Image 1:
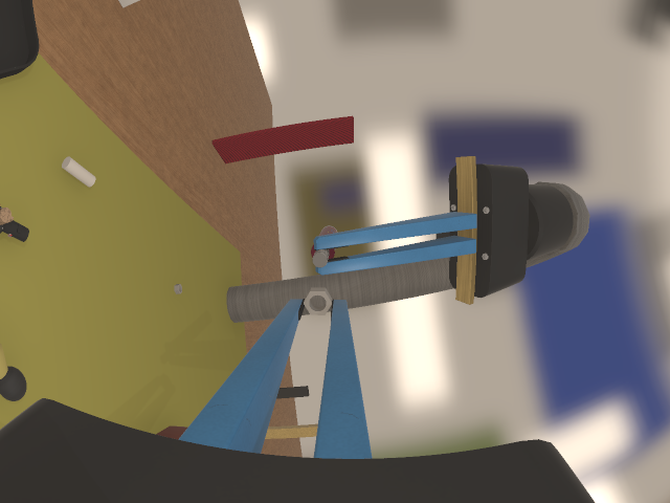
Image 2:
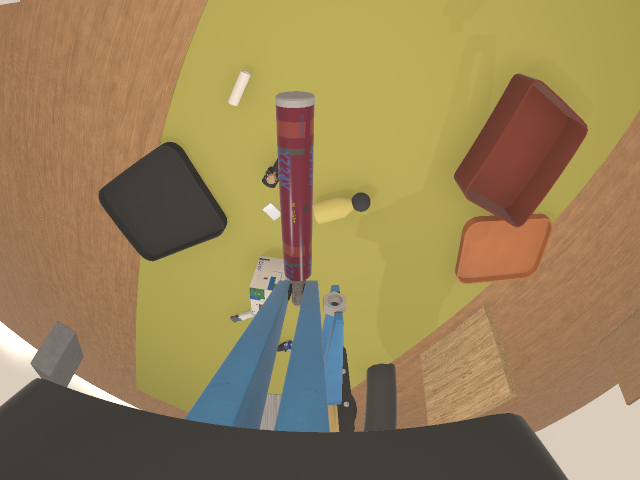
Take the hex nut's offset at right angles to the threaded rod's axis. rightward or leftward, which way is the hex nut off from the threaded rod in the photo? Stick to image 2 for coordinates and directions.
rightward
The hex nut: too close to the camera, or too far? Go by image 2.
Too far
